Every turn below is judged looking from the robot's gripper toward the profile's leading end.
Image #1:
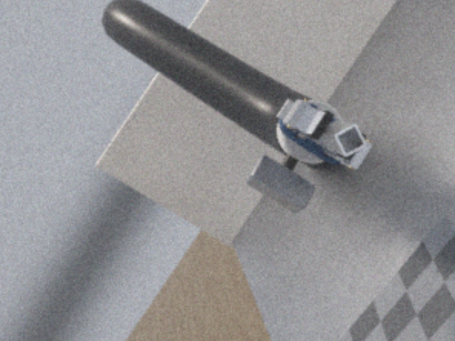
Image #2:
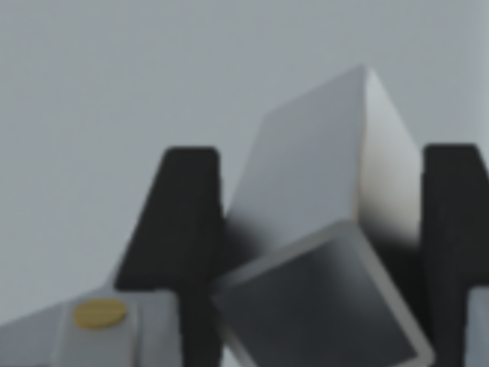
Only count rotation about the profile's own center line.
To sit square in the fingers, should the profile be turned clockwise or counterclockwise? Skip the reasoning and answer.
clockwise
